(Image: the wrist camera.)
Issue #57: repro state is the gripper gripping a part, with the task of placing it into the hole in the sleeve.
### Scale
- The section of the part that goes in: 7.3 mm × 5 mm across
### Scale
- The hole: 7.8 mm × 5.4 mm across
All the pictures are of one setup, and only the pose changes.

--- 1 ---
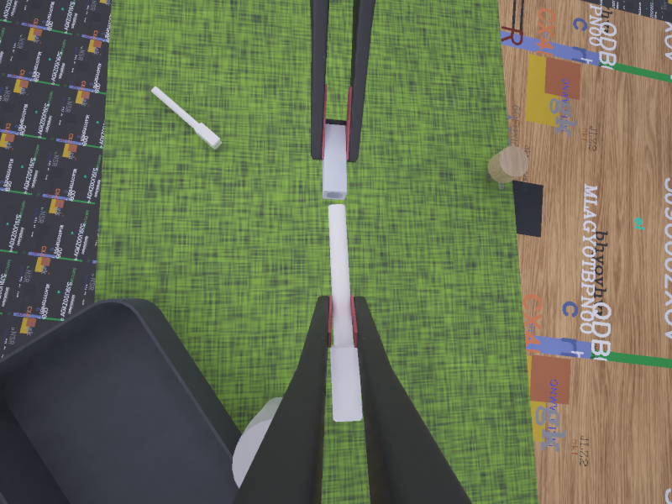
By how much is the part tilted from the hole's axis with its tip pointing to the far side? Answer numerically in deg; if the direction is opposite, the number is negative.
0
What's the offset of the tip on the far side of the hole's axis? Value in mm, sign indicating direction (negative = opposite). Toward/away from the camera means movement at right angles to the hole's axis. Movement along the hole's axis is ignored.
-4.8
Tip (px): (336, 206)
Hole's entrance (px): (334, 195)
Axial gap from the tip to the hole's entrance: 7.8 mm

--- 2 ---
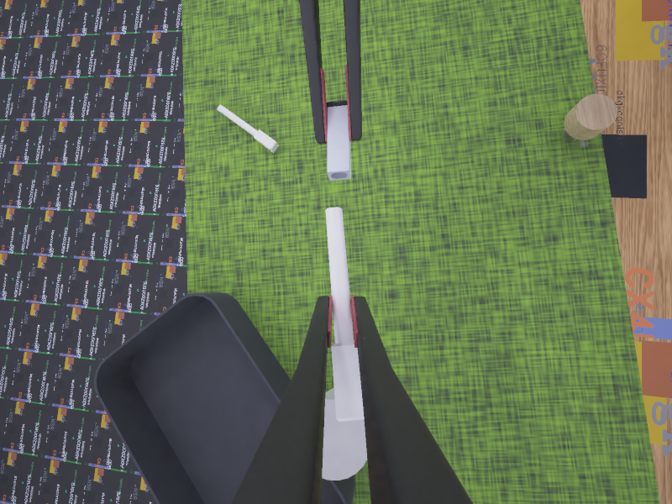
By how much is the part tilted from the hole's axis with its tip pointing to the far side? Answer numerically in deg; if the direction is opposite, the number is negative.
5
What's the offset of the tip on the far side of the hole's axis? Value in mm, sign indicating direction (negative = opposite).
-1.0
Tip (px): (333, 210)
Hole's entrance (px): (339, 175)
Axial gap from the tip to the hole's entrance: 17.5 mm

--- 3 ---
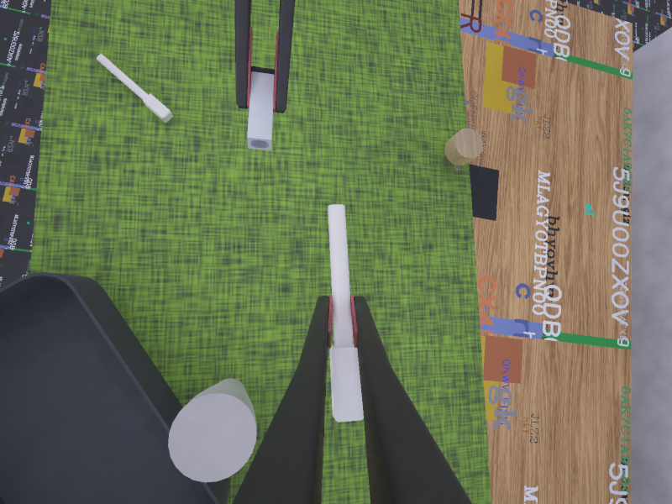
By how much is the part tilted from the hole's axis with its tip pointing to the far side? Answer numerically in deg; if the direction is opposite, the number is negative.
0
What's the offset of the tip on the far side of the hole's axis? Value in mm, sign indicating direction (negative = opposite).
3.6
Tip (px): (336, 206)
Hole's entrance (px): (259, 144)
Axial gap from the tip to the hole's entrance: 26.9 mm

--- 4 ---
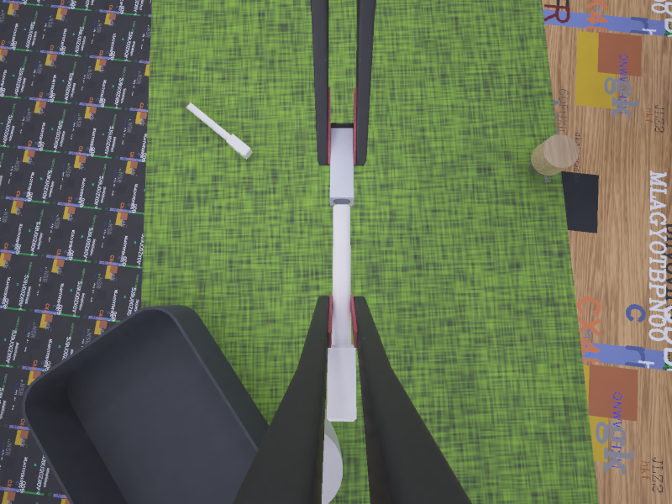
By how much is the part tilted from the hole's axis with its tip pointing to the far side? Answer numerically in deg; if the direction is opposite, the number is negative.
0
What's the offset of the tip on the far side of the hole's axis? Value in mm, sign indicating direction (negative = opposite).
0.0
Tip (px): (341, 207)
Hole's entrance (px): (341, 201)
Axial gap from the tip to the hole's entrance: 2.6 mm
